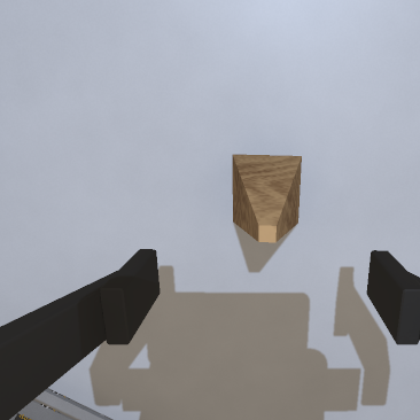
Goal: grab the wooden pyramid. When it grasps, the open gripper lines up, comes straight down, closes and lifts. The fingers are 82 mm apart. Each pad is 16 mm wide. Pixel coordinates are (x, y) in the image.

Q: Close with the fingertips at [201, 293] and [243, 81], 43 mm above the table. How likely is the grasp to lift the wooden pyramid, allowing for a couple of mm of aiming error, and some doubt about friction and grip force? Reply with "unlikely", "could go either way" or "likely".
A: unlikely
